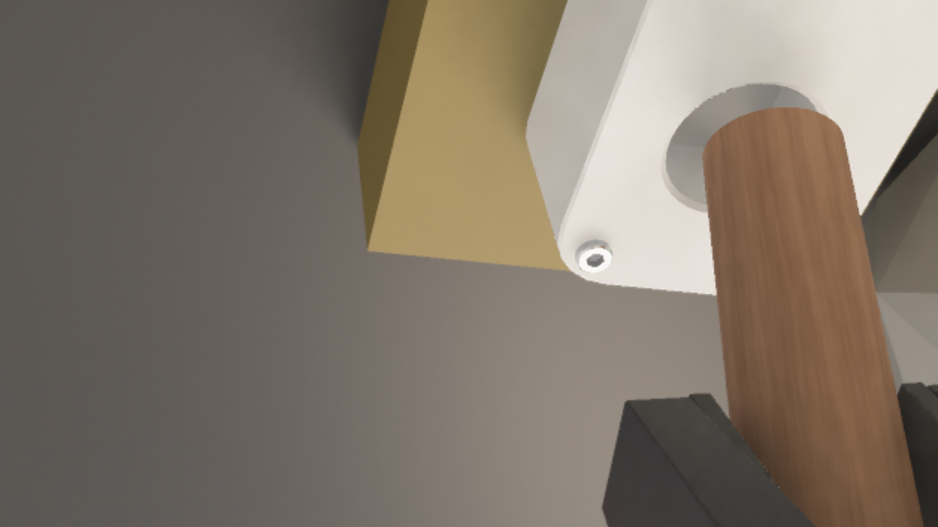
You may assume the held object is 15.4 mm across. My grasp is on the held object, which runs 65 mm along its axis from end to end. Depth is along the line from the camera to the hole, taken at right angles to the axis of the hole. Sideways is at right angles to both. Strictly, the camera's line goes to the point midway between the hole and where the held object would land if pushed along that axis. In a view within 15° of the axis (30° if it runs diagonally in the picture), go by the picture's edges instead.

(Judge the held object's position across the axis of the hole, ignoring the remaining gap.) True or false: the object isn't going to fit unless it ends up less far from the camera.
False

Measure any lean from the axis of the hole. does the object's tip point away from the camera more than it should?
no

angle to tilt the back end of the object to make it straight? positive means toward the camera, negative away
+6°

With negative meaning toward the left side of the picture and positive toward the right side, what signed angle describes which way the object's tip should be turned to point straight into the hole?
-14°

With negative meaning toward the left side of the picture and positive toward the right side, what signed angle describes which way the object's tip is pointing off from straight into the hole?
+14°

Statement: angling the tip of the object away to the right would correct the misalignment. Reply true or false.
false

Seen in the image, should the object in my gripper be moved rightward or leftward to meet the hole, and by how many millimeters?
Leftward, 3 mm
